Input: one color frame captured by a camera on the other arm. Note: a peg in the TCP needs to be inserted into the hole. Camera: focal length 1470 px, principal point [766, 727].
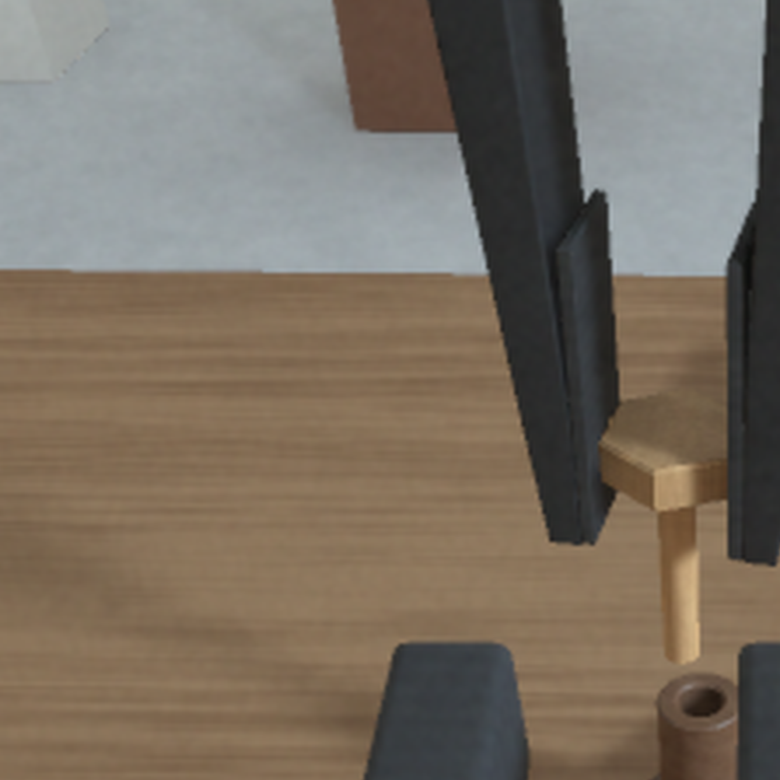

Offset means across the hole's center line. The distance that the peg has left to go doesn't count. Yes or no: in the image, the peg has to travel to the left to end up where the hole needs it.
No
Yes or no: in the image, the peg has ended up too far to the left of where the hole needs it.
Yes
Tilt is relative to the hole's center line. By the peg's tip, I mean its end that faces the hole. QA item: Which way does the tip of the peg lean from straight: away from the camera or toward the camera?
The tip leans 3° away from the camera.
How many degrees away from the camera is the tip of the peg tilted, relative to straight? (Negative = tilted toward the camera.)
3°
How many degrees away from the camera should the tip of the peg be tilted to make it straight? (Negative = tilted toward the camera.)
-3°
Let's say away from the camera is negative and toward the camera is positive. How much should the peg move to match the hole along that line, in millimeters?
+4.8 mm
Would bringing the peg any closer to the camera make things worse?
No
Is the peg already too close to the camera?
No
